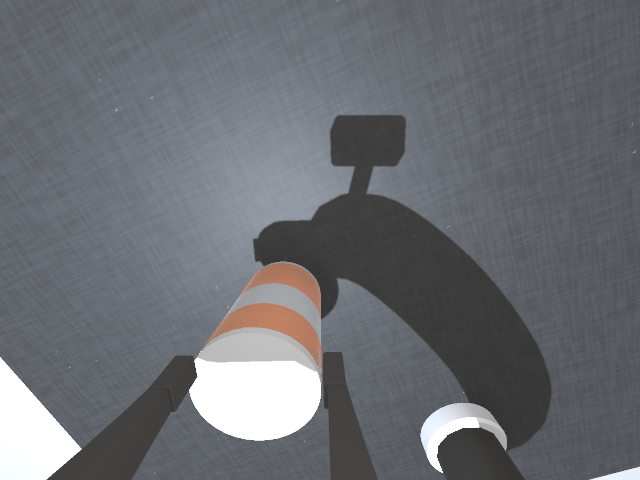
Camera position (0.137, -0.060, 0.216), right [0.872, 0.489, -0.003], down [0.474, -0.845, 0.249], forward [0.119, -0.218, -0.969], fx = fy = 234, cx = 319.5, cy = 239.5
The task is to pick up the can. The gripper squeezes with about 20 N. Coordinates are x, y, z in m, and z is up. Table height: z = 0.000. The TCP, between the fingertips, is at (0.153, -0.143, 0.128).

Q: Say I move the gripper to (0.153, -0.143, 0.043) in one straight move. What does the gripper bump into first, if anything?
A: The can

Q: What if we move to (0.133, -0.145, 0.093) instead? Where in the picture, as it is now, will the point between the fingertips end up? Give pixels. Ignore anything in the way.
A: (242, 307)

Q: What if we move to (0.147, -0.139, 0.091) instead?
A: (268, 308)

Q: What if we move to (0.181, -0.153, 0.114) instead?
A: (307, 380)

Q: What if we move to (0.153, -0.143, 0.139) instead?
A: (252, 385)

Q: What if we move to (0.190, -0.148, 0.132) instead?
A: (327, 414)

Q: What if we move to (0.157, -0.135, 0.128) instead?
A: (276, 356)

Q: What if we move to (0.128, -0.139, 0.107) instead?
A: (231, 308)

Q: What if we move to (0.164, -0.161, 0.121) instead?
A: (267, 389)
